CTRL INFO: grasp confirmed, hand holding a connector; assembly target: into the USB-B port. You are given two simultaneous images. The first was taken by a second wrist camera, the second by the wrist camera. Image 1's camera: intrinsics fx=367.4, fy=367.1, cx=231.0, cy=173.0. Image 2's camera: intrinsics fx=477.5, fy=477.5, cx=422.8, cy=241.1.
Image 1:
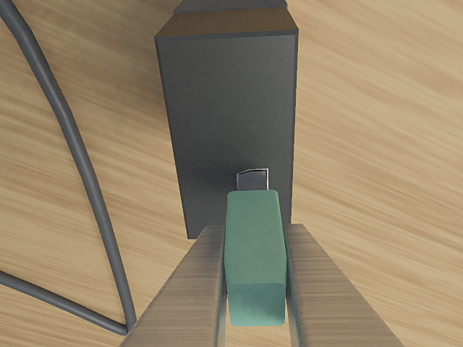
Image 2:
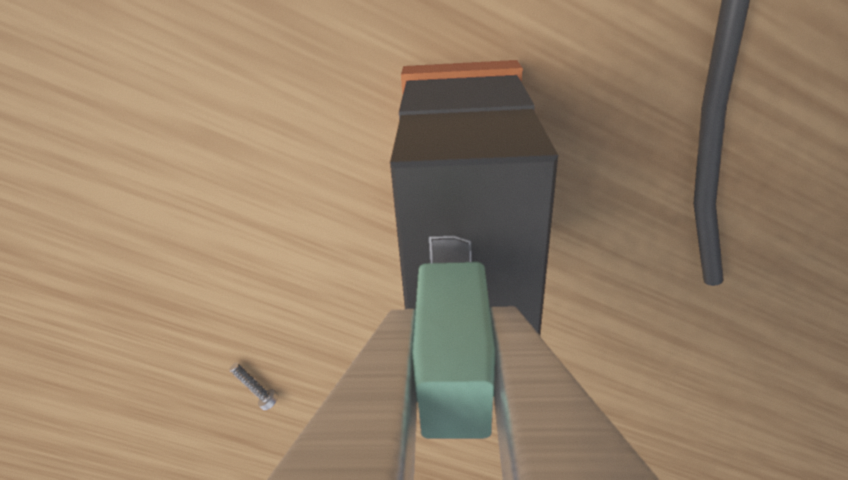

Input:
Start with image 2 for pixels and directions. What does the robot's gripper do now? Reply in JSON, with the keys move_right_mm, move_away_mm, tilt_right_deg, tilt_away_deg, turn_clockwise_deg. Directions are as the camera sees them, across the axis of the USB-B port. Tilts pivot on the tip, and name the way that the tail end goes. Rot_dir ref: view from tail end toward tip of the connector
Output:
{"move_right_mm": -0.2, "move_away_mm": 0.0, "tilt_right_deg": 0, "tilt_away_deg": 0, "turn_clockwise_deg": 0}

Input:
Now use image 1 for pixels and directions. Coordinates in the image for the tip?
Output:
[252, 183]

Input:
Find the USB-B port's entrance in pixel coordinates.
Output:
[252, 183]

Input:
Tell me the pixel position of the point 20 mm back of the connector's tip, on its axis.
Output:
[254, 235]

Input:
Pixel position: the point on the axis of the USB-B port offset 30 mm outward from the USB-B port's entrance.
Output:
[255, 268]

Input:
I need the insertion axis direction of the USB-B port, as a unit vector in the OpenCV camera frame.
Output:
[0.03, -0.55, 0.84]

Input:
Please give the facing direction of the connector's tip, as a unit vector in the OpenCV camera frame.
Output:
[0.02, -0.55, 0.84]

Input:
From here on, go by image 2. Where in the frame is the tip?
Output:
[451, 255]

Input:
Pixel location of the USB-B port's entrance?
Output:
[450, 254]

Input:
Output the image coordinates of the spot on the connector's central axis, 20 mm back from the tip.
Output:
[453, 320]

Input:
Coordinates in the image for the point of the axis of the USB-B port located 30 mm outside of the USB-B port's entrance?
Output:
[454, 364]

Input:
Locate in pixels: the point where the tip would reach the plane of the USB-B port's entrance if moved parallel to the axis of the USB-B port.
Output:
[451, 254]

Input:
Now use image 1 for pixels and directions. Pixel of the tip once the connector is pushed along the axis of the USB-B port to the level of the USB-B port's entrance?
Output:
[252, 183]

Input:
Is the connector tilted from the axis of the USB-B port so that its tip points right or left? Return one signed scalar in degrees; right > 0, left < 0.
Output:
0

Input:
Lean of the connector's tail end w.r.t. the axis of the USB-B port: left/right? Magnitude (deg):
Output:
0°
